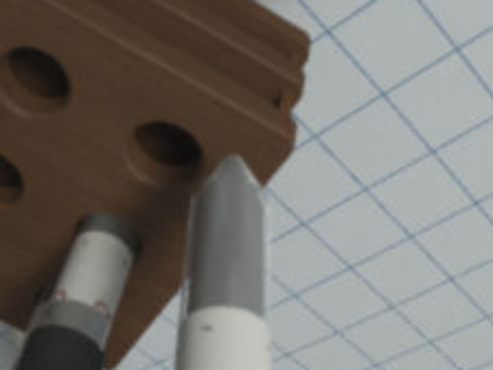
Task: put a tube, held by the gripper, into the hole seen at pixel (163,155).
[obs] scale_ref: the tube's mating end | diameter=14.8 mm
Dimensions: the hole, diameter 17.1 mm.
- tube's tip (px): (233, 161)
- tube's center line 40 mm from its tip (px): (224, 321)
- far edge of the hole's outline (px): (155, 183)
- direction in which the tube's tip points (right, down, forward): [-0.04, -0.66, 0.75]
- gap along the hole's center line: 10.0 mm
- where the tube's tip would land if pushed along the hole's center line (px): (240, 132)
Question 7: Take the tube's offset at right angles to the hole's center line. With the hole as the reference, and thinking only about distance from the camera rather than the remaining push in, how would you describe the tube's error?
Closer to the camera than the target
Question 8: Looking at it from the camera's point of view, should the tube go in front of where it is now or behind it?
behind
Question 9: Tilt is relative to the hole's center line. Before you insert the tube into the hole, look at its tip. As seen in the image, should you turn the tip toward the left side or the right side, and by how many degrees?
The right side, 7.0 degrees
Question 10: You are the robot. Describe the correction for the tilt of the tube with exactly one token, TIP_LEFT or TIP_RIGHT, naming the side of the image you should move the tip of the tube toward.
TIP_RIGHT
